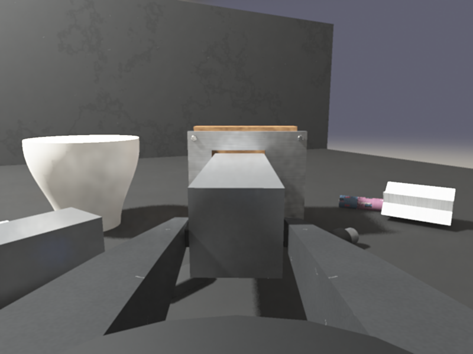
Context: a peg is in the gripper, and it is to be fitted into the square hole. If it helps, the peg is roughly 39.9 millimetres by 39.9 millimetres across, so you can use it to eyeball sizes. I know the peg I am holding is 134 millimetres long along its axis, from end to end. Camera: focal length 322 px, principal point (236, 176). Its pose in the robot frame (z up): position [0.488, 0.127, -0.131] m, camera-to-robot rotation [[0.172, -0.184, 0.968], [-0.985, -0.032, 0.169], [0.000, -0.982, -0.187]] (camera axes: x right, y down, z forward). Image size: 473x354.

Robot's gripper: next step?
It's lined up and straight, so guide it straight in.
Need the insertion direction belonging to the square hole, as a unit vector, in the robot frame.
[0.99, 0.17, 0.00]
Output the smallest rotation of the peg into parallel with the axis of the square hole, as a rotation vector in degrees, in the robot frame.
[0, -1, 1]
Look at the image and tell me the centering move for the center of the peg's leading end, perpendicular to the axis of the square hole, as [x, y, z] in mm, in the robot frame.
[-0.1, 0.8, 0.1]
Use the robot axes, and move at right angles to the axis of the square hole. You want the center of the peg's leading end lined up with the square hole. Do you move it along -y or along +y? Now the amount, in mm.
+y, 0.8 mm
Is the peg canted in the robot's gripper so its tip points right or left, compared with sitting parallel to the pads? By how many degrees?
right, 1 degree
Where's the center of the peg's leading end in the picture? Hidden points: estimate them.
(239, 177)
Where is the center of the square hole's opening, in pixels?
(238, 176)
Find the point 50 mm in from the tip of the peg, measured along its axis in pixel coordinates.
(238, 190)
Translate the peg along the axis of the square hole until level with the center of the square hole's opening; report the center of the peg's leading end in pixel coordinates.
(239, 176)
